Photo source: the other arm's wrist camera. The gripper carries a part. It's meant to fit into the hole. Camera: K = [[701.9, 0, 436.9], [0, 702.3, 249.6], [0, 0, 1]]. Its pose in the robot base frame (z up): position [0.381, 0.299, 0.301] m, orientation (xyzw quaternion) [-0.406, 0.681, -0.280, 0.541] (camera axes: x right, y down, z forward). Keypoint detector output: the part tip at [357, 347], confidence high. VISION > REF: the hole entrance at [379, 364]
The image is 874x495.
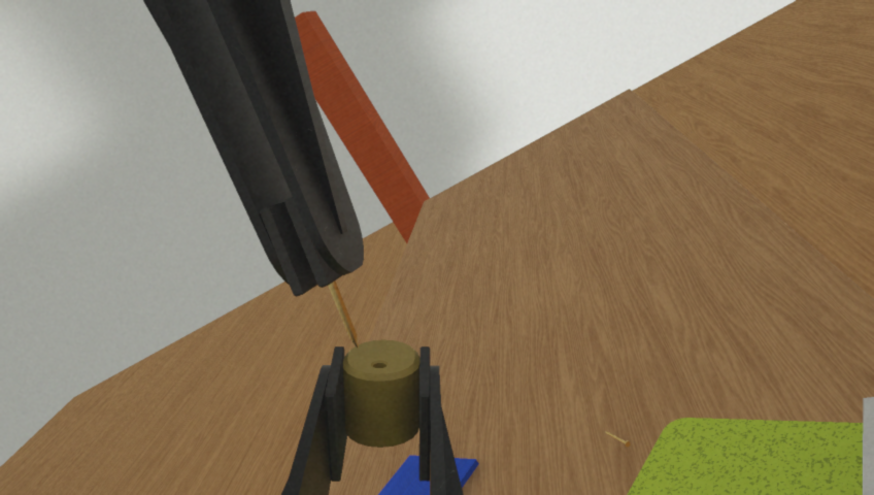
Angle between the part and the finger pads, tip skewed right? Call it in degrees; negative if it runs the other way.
0
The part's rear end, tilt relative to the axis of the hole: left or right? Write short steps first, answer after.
Tip at [357, 347]
10 mm back along its center line: [340, 304]
If it were straight, that would be at [356, 303]
The difference has a component of 16.6 px left
At about 4.83 px/mm, that's 16.6 / 4.83 = 3.4 mm
Its rear end leans asin(3.4 / 10) = 20° that way, so its tip points right
Answer: Left
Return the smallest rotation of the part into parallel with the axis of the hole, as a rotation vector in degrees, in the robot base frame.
[20, -11, -5]
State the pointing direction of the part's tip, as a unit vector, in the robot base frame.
[-0.16, 0.18, -0.97]
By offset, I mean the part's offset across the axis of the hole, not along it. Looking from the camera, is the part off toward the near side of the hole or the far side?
Near side
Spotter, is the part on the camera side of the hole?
Yes
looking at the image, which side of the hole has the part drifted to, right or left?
left
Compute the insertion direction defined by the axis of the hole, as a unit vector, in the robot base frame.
[0.05, 0.51, -0.86]
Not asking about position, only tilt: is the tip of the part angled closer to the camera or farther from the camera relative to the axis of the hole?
Closer
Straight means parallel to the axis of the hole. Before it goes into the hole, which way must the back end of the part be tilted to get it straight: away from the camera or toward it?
The back end must be tilted 13° toward the camera.
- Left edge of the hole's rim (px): [372, 364]
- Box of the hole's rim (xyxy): [372, 361, 386, 367]
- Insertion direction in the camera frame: [-0.01, 0.95, 0.30]
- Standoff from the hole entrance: 6.3 mm
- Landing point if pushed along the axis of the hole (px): [358, 374]
